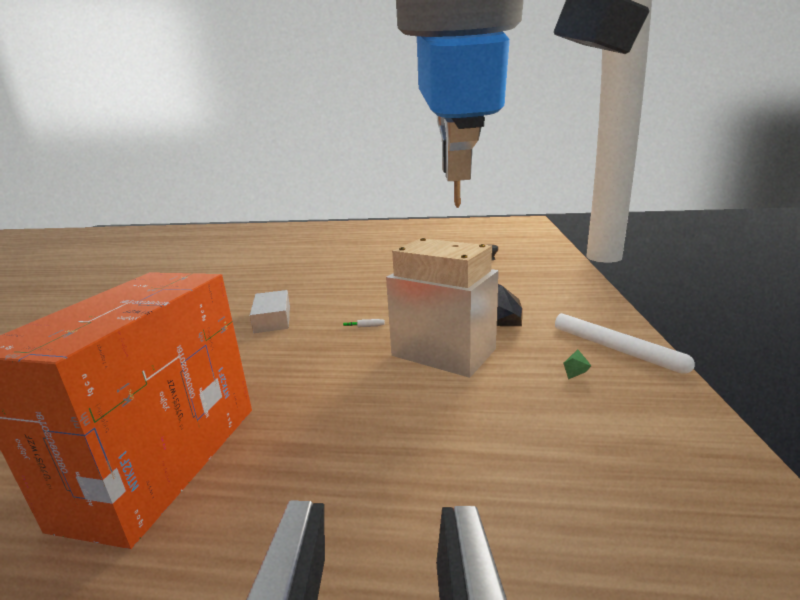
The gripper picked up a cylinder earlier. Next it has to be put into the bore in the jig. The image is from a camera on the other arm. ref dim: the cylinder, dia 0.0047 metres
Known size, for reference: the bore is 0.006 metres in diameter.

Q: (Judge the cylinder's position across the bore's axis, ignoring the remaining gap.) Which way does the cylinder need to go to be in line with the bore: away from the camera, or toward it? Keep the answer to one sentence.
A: It needs to go away from the camera.
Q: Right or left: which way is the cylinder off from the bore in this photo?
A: It's off to the right.
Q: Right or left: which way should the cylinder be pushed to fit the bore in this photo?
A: It should be pushed to the left.
